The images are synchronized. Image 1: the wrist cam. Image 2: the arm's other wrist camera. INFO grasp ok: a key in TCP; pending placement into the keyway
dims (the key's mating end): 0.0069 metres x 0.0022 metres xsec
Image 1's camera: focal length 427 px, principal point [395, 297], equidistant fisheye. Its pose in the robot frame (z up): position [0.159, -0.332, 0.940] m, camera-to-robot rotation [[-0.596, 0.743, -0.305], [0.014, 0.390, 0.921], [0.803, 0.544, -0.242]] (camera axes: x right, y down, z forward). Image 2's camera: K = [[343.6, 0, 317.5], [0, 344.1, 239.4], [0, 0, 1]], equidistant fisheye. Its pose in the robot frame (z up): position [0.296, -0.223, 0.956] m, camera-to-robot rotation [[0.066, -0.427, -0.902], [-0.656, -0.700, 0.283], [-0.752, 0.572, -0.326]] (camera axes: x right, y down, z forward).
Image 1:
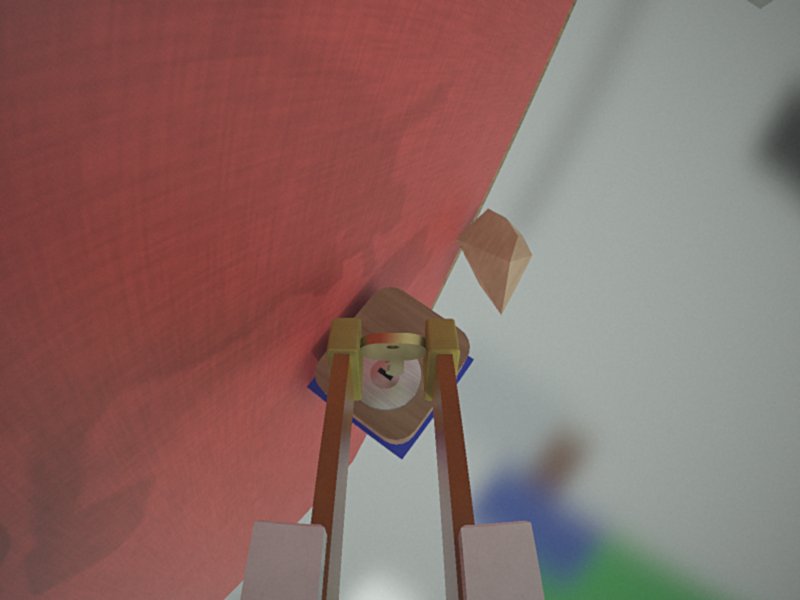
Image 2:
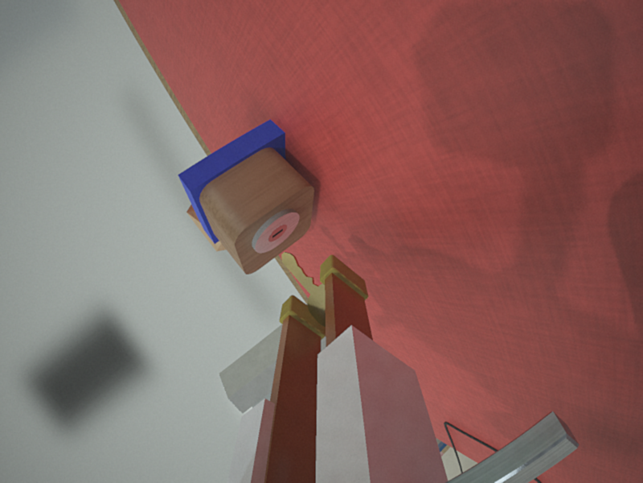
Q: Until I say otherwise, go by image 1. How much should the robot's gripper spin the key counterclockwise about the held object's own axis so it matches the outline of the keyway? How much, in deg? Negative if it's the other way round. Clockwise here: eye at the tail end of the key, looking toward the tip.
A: -36
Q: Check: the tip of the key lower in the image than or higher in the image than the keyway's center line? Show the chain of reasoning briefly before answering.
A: Tip at [394, 373], keyway at [385, 373]
Gap along the axis ≈ 11.0 mm
Pushed straight in, it lands at [395, 378]
Its miss has a component of 4.8 px toward the bottom of the picture
Scale that way ≈ 2.29 px/mm
Offset = 4.8 / 2.29 = 2.1 mm
Answer: lower
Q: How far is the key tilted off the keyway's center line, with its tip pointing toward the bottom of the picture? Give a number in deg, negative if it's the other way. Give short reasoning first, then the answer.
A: Tip at [394, 373]
30 mm back along its center line: [393, 352]
If it were straight, that would be at [393, 352]
The difference has a component of 0.0 px toward the top of the picture
At about 2.9 px/mm, that's 0.0 / 2.9 = 0.0 mm
Its tail end leans asin(0.0 / 30) = 0° that way
Answer: 0
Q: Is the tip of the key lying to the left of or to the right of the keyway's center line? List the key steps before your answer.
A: Tip at [394, 373], keyway at [385, 373]
Gap along the axis ≈ 11.0 mm
Pushed straight in, it lands at [395, 378]
Its miss has a component of 10.0 px right
Scale that way ≈ 2.36 px/mm
Offset = 10.0 / 2.36 = 4.2 mm
Answer: right
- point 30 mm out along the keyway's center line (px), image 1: [382, 355]
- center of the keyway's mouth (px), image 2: [277, 233]
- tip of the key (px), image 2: [283, 253]
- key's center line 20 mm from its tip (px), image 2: [308, 281]
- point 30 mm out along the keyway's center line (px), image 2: [314, 274]
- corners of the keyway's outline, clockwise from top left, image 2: [272, 236], [282, 228], [282, 230], [272, 238]
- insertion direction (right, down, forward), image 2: [-0.66, -0.70, 0.28]
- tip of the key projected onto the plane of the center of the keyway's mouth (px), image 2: [270, 238]
